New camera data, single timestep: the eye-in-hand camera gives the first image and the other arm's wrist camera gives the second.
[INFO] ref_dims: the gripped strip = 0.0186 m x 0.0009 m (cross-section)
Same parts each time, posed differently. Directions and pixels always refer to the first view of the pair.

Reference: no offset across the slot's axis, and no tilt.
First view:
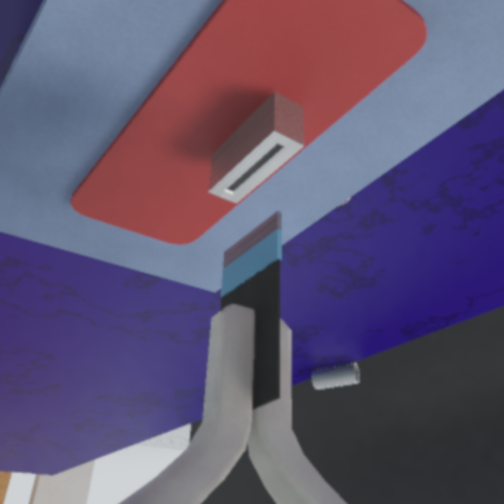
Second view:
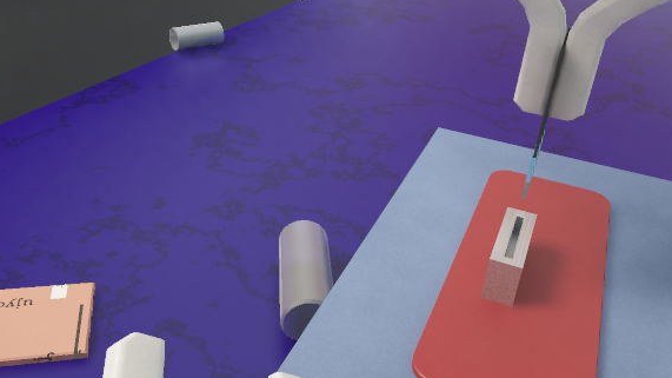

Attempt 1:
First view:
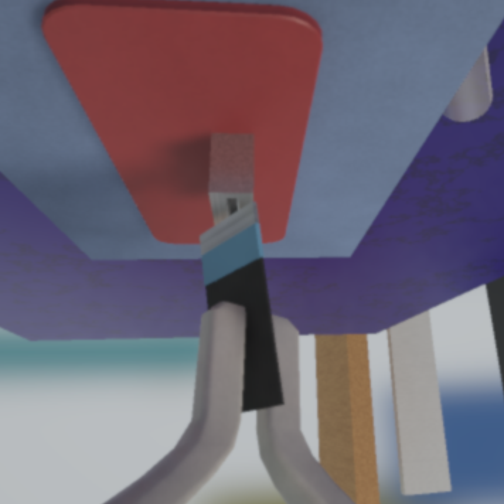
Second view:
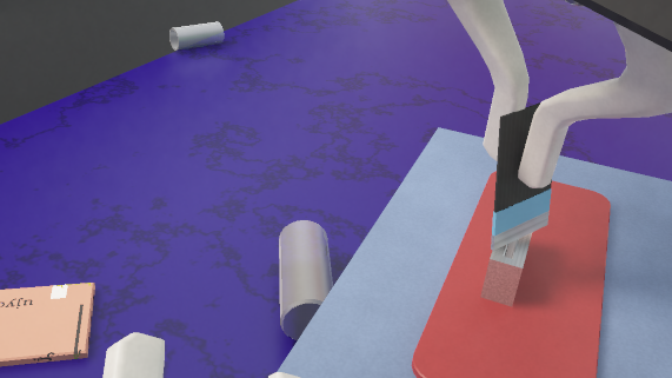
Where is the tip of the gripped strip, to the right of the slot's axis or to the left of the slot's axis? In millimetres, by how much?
left, 1.3 mm

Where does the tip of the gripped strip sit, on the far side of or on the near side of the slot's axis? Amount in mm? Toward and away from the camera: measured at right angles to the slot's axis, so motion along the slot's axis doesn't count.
near side, 1.3 mm

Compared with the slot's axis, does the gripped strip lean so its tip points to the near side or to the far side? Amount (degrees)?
0°

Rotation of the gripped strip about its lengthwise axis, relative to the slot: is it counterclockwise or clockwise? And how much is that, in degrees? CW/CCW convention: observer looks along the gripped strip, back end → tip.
clockwise, 33°

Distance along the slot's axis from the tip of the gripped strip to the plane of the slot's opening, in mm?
0.9 mm

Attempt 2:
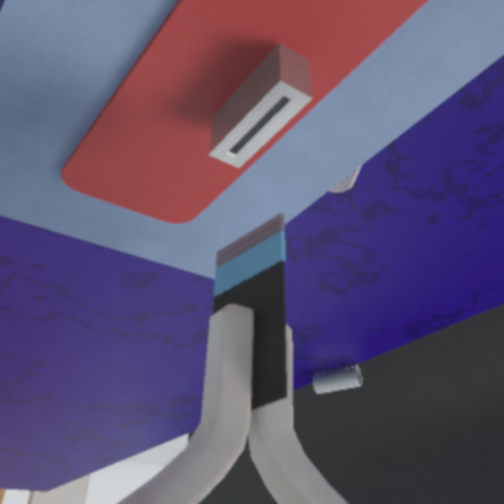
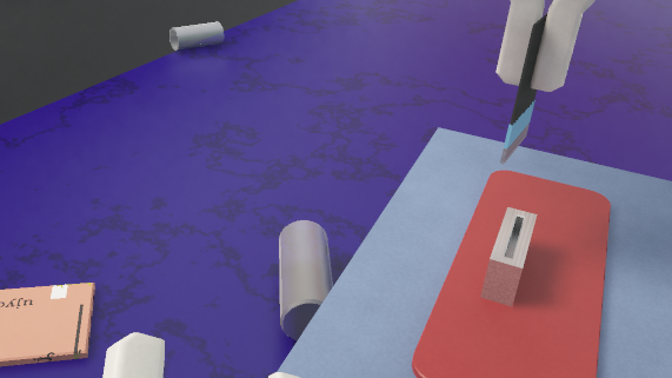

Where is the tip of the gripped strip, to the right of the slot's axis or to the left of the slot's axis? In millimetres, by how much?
left, 1.3 mm

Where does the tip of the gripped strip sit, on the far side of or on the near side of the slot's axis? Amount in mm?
far side, 12.1 mm

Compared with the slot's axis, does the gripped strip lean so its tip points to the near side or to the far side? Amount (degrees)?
0°

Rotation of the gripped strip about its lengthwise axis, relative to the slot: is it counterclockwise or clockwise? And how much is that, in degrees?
clockwise, 8°

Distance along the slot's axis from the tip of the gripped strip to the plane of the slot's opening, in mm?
17.2 mm
